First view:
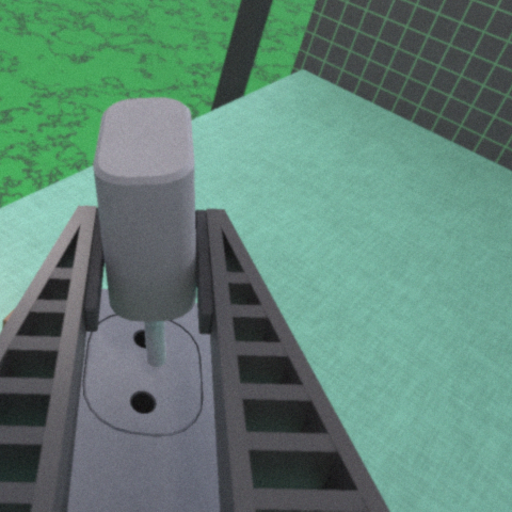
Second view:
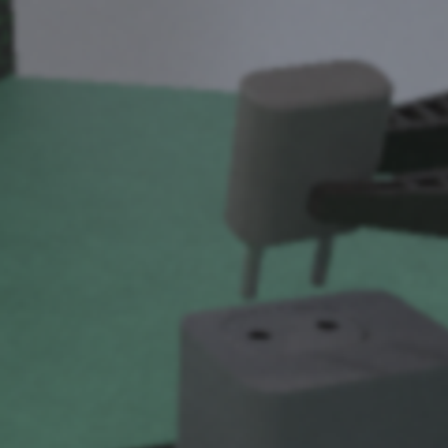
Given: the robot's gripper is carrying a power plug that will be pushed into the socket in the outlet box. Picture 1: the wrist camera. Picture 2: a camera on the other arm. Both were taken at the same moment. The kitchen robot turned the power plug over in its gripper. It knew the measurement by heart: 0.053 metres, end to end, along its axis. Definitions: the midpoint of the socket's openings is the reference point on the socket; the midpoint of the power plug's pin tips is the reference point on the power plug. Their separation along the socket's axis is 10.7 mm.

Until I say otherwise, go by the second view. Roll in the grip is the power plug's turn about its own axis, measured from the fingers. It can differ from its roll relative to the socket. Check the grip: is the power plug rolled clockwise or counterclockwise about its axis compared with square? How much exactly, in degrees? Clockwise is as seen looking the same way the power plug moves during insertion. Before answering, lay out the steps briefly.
Across its leading end, its midline runs from (240, 297) to (324, 282)
Square in the fingers, that would run from (240, 297) to (324, 282)
So it's rolled about 0°
Answer: 0 degrees
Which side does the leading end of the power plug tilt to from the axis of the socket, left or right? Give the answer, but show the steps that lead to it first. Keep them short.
Leading end at (282, 289)
50 mm back along its center line: (315, 94)
If it were straight, that would be at (300, 76)
The difference has a component of 16.3 px right
At about 4.59 px/mm, that's 16.3 / 4.59 = 3.6 mm
Its rear end leans asin(3.6 / 50) = 4° that way, so its leading end points left
Answer: Left
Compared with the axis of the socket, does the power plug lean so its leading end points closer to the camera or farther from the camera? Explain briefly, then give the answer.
If it were straight, the power plug would be seen about 70° from end-on
It's seen about 57° from end-on
Its rear end leans 70 - 57 = 13° closer to the camera, so its leading end points farther from the camera
Answer: Farther
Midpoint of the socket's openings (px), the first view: (144, 369)
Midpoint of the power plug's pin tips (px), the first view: (157, 330)
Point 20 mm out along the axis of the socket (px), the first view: (159, 313)
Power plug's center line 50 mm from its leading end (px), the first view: (145, 147)
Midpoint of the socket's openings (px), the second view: (293, 330)
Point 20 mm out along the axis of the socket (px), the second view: (300, 253)
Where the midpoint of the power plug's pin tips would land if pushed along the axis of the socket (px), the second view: (279, 330)
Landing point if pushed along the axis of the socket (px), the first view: (149, 358)
